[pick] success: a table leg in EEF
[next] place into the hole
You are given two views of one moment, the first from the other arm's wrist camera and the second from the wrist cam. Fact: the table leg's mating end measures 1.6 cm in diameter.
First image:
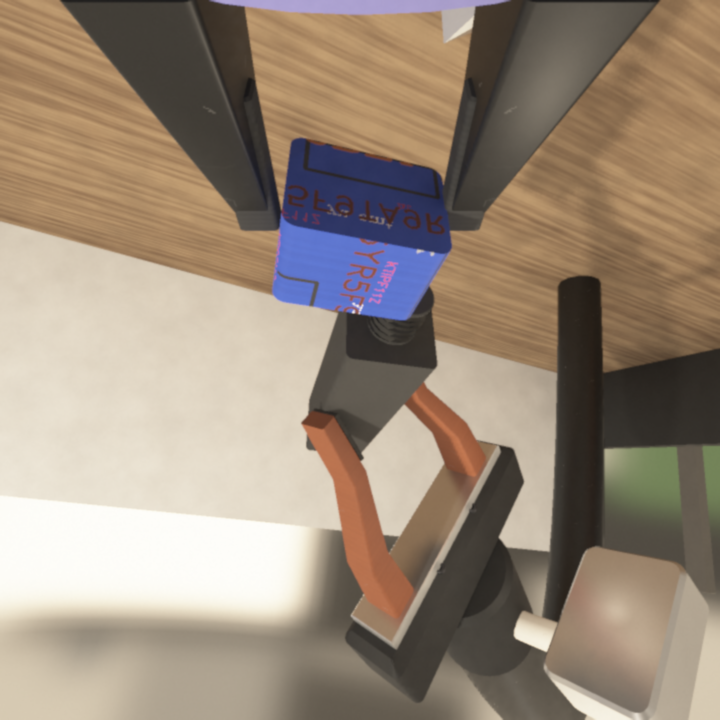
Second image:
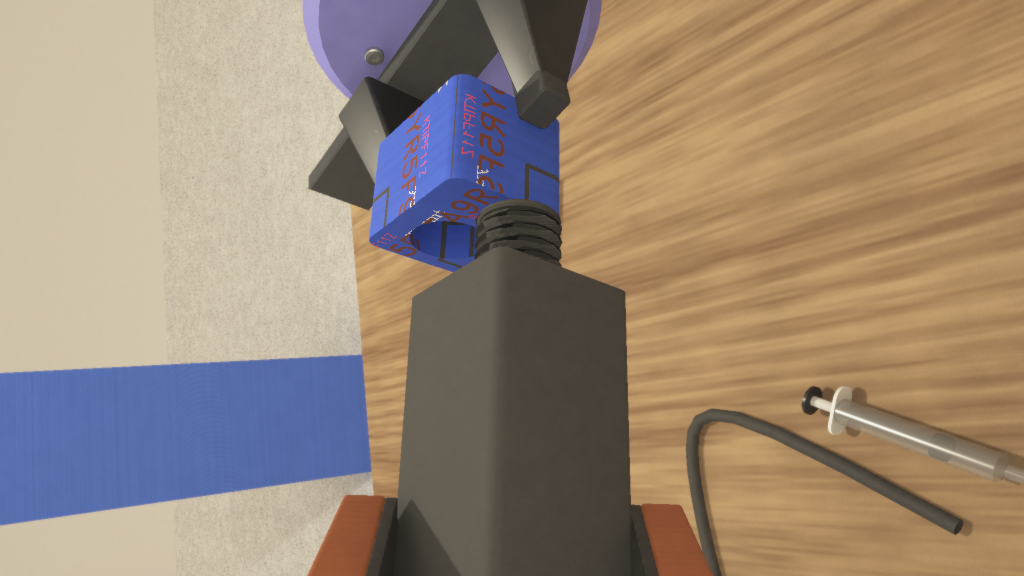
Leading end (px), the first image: (408, 292)
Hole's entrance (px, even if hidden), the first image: (326, 265)
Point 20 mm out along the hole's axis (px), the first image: (314, 311)
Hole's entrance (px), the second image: (449, 240)
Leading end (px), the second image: (518, 219)
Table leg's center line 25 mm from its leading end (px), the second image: (515, 347)
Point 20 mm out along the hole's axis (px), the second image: (443, 330)
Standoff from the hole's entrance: 5.2 mm
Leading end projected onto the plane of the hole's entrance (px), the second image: (519, 195)
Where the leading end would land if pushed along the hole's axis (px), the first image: (415, 280)
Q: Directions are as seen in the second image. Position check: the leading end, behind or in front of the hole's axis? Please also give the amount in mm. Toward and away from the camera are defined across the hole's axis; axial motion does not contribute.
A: 19.5 mm in front
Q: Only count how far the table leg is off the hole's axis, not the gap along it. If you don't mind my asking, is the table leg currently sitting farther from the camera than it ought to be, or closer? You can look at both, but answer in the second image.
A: closer
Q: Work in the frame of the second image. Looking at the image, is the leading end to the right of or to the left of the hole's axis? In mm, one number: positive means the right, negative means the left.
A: 13.3
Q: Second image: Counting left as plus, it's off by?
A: -13.3 mm
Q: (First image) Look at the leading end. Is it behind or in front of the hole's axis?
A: Behind
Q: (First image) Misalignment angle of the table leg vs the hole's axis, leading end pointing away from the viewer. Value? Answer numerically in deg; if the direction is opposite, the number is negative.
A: 0
